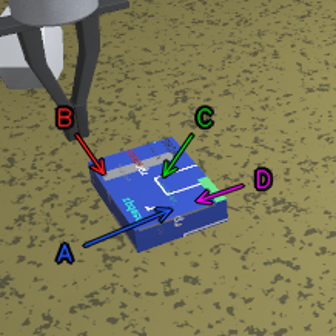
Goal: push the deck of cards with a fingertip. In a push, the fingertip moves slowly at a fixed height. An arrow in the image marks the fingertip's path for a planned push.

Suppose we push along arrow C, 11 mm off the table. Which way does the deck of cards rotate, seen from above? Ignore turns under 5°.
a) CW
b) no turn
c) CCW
c
